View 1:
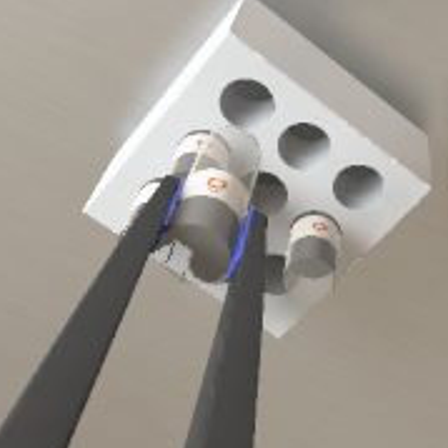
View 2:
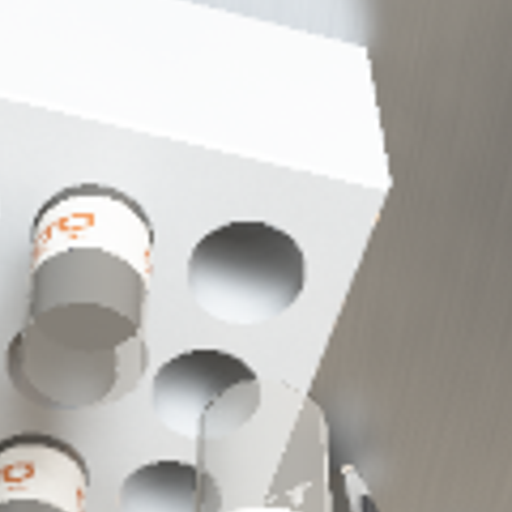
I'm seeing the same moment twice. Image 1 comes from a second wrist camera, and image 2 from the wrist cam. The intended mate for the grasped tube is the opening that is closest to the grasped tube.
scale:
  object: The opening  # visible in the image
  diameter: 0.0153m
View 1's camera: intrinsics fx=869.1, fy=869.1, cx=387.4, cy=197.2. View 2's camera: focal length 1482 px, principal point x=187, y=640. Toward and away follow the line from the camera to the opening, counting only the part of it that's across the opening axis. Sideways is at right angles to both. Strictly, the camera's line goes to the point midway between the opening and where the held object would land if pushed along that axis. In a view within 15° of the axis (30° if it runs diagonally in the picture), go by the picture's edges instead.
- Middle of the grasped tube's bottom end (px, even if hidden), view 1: x=232, y=151
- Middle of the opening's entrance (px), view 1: x=247, y=104
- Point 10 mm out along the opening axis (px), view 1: x=242, y=119
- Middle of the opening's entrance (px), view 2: x=246, y=273
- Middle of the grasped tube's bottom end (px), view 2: x=261, y=426
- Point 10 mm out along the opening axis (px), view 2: x=248, y=319
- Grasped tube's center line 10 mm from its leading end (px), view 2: x=262, y=483
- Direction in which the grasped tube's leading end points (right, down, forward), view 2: [0.03, -0.72, 0.69]
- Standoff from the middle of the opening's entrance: 30.6 mm
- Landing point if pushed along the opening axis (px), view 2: x=253, y=275
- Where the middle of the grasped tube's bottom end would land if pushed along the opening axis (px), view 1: x=249, y=102

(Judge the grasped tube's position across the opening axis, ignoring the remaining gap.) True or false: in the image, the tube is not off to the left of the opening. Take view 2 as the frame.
True
